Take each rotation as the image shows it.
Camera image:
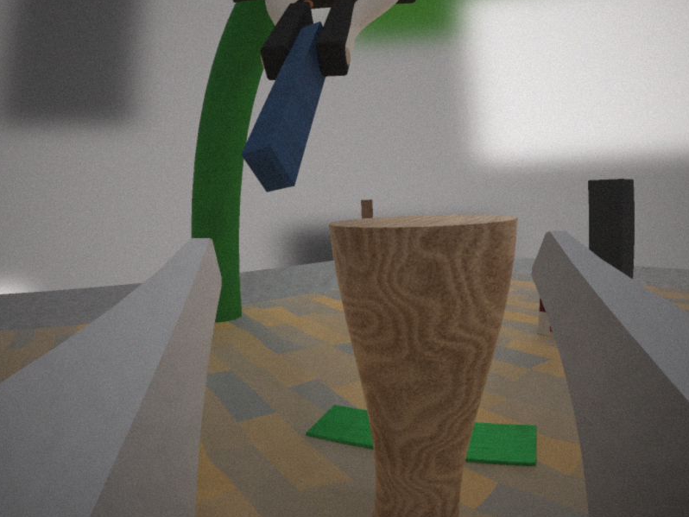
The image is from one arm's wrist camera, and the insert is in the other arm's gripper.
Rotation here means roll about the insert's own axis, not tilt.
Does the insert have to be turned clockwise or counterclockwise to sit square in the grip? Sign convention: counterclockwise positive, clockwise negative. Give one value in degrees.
-15

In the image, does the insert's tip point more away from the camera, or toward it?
Toward
